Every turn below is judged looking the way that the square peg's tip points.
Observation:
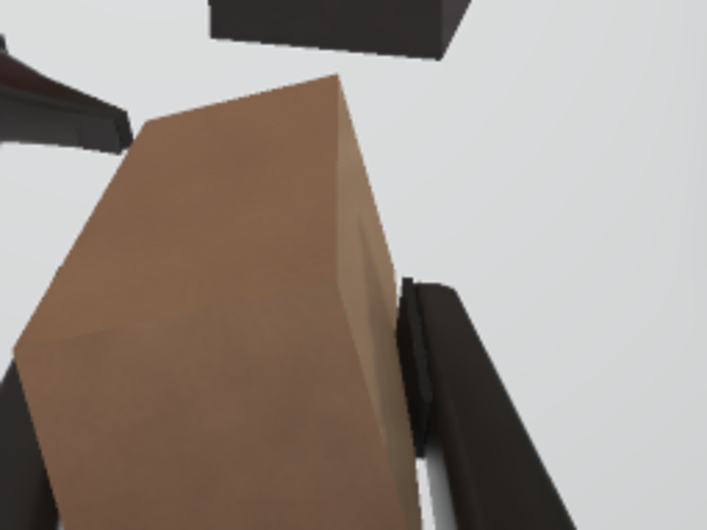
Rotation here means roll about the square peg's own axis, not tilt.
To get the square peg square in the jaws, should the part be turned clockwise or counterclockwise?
Clockwise
